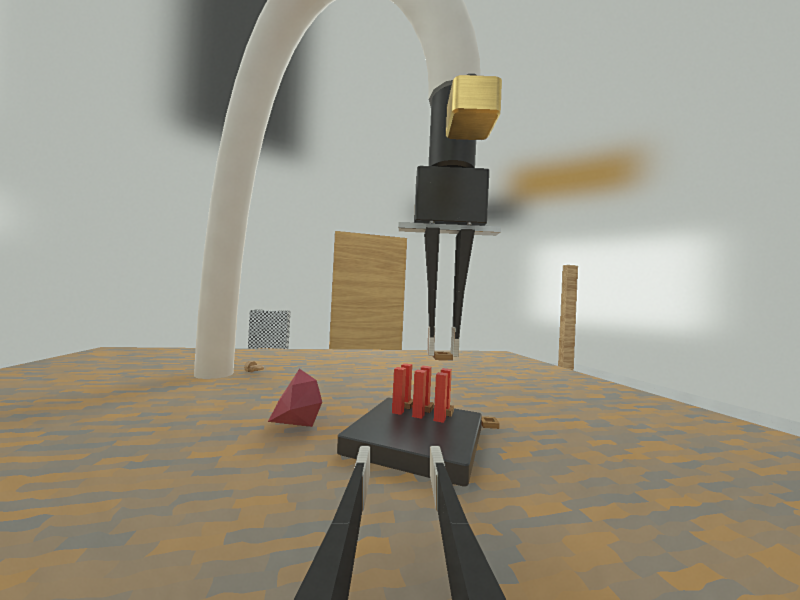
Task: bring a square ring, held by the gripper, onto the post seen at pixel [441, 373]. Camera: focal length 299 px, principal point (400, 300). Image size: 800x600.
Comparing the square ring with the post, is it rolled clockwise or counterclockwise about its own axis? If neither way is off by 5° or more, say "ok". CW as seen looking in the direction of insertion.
Counterclockwise

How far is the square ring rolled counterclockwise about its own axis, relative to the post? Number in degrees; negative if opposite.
24

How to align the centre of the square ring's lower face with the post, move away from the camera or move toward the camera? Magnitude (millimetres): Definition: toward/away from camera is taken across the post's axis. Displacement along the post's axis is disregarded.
Unclear from this view: probably between 17 mm toward and 0 mm. I'd look again from closer, or from another side.

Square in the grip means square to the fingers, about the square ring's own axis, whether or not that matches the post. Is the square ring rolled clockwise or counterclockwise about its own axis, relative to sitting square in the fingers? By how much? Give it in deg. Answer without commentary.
Counterclockwise, 4°
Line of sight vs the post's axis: 77°

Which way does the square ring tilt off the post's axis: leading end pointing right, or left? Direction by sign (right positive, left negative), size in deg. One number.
0
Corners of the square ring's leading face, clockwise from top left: (432, 356), (448, 357), (452, 360), (435, 360)
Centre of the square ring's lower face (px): (442, 358)
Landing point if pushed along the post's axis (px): (441, 371)
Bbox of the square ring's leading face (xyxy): [432, 356, 452, 360]

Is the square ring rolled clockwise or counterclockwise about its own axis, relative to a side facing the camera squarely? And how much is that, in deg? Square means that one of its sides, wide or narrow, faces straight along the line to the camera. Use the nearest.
Counterclockwise, 12°
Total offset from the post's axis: 11 mm
